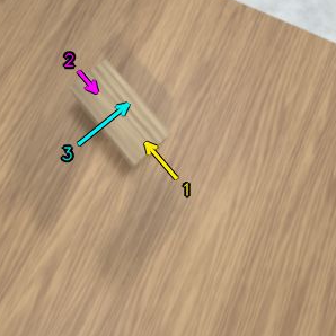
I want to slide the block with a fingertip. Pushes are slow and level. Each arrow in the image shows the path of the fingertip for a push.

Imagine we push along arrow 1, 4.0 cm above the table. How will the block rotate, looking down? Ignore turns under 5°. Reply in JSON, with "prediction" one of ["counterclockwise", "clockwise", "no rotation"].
{"prediction": "no rotation"}
